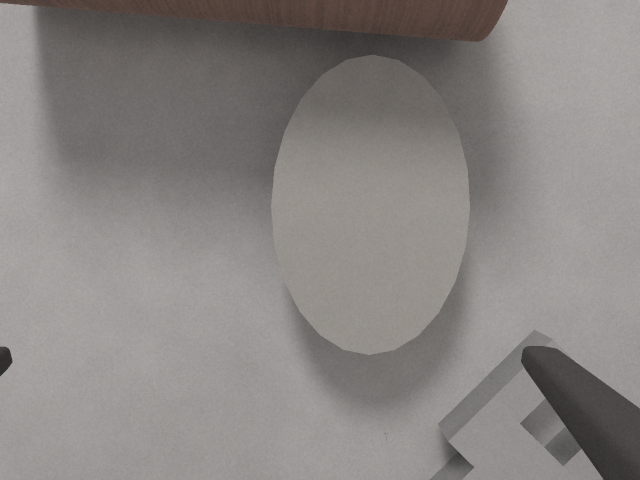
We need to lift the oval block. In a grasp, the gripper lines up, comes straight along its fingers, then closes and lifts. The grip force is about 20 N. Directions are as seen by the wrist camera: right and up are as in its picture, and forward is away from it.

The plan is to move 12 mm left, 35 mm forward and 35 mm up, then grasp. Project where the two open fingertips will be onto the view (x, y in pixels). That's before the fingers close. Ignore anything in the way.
[55, 197] and [421, 198]

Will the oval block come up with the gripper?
No

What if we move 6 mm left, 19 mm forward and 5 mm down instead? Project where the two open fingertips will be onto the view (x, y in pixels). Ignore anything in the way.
[42, 355] and [462, 355]

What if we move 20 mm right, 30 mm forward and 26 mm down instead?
[165, 423] and [545, 422]
